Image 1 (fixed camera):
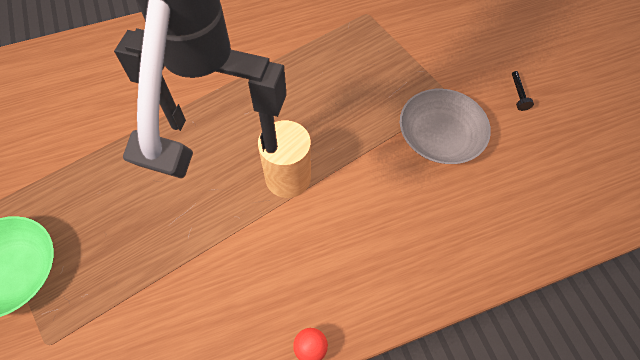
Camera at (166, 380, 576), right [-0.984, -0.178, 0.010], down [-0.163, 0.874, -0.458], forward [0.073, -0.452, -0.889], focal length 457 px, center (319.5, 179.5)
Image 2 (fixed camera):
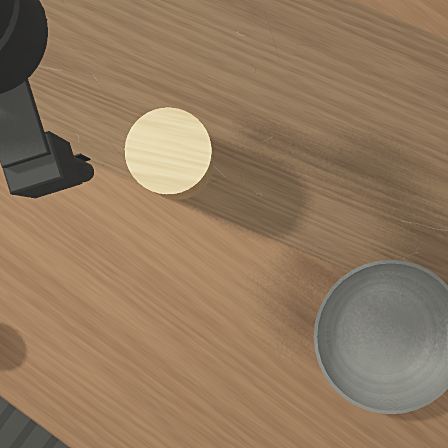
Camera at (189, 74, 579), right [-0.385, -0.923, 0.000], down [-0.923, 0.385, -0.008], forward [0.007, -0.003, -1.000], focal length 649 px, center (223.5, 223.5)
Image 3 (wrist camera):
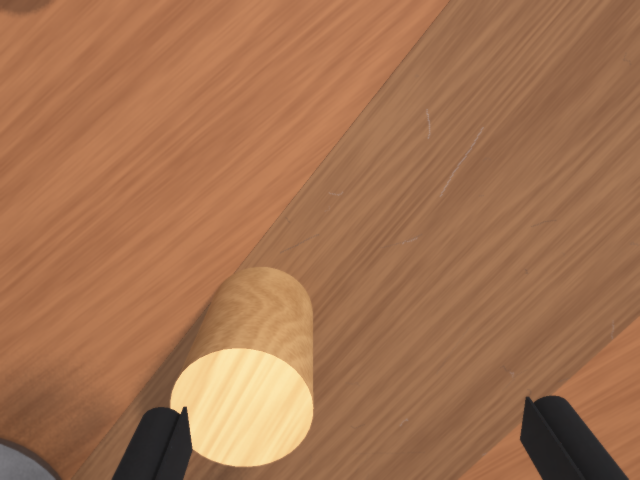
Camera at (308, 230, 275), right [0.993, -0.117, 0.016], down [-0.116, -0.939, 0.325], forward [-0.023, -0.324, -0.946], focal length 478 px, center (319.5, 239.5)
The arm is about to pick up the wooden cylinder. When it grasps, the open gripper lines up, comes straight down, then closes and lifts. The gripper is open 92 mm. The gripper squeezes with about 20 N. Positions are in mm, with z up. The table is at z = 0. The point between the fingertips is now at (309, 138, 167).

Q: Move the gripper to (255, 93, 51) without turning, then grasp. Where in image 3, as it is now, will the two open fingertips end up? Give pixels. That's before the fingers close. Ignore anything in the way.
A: (160, 357) and (330, 352)

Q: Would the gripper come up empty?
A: No.

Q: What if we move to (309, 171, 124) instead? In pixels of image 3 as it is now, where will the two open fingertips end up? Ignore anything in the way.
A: (201, 261) and (471, 254)

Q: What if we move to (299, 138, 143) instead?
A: (176, 380) and (459, 371)

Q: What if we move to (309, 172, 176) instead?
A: (151, 341) and (541, 329)
